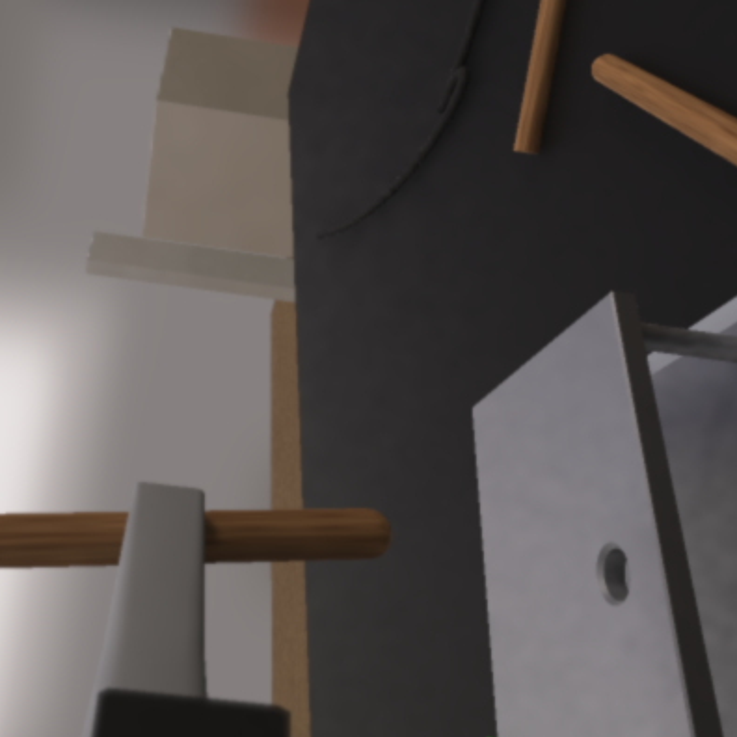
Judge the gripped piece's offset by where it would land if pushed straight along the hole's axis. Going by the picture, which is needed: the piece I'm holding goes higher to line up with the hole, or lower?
lower
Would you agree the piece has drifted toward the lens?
Yes
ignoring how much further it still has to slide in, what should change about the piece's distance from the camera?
make it farther
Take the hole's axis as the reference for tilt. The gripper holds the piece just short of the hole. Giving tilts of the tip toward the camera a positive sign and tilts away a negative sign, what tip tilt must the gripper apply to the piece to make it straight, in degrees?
+4°
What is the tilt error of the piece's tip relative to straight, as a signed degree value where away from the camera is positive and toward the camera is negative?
+4°
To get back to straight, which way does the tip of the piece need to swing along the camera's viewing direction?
Toward the camera
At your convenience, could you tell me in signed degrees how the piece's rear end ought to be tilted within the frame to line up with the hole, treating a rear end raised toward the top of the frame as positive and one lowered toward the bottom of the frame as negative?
+7°
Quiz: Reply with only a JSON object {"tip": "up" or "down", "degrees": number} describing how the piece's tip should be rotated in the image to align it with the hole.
{"tip": "down", "degrees": 7}
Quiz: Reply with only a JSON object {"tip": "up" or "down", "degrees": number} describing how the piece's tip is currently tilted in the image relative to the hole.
{"tip": "up", "degrees": 7}
